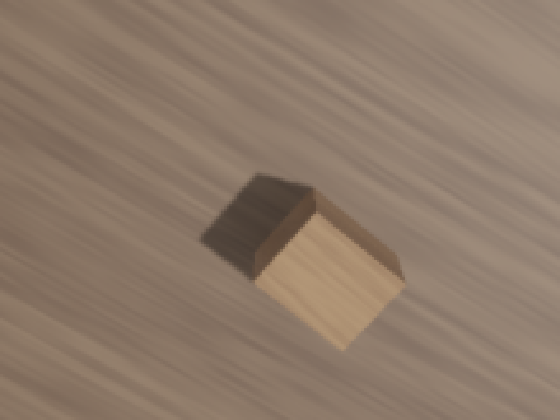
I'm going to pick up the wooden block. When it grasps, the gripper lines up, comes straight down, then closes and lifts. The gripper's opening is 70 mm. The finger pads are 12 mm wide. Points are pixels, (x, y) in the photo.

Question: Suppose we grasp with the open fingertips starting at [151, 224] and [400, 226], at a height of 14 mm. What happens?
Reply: It slips out as the fingers close.
